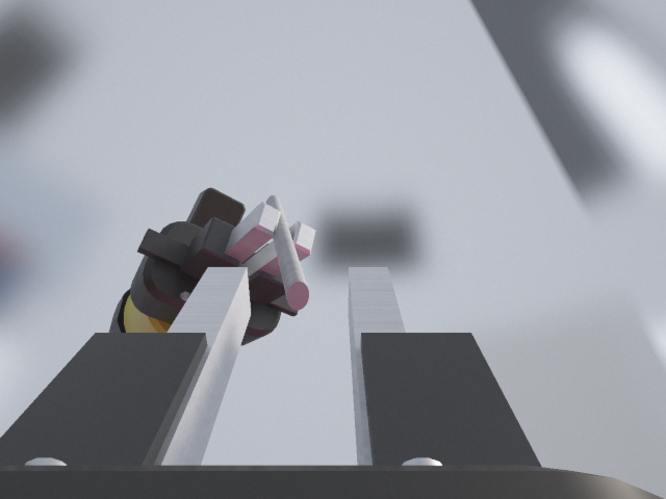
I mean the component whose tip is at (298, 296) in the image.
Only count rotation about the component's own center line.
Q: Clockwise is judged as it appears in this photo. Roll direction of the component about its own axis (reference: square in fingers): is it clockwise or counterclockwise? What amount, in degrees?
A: counterclockwise, 31.2 deg

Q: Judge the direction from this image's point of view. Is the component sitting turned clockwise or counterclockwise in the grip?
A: counterclockwise

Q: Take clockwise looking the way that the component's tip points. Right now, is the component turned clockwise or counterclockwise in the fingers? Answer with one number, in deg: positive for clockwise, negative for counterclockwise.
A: 31.2
